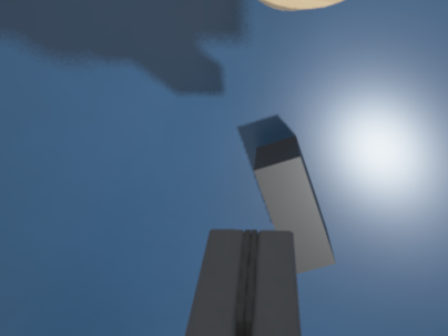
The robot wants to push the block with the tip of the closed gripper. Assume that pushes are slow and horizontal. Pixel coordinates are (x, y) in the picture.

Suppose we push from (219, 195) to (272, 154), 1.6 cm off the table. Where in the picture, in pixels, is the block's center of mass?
(294, 202)

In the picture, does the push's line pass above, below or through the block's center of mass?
Above it

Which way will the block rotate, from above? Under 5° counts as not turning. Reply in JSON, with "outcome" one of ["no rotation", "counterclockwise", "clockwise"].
{"outcome": "clockwise"}
